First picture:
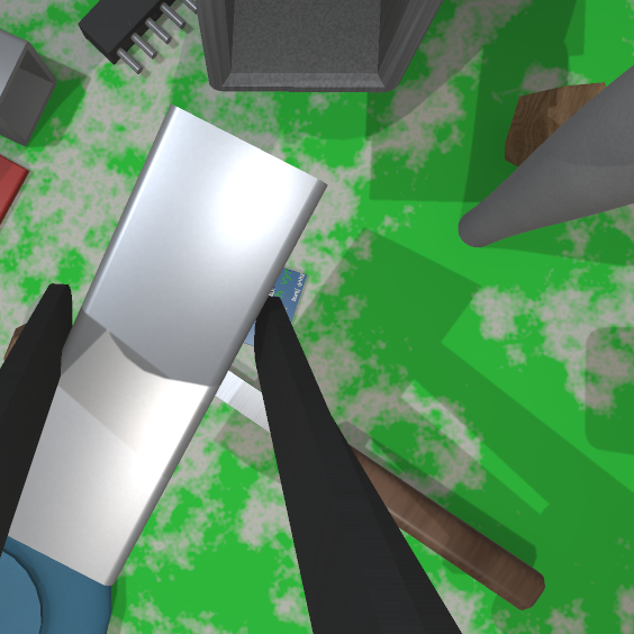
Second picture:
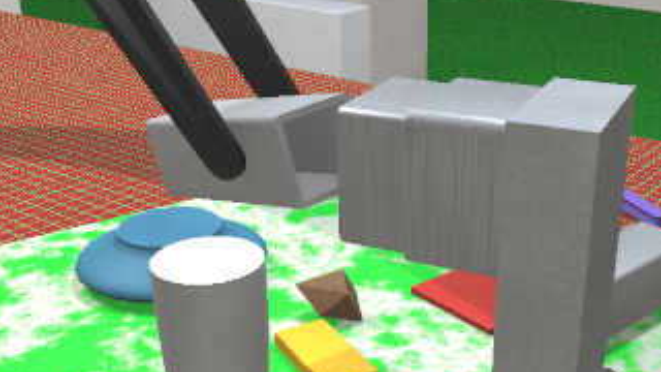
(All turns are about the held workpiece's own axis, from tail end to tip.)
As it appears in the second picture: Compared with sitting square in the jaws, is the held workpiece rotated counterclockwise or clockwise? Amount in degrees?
clockwise, 11°
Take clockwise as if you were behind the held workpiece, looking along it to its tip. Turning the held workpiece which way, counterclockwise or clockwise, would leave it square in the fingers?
clockwise
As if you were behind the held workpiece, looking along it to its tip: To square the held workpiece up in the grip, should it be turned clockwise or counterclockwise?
clockwise
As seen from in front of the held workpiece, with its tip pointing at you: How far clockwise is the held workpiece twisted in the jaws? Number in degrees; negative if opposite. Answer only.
+11
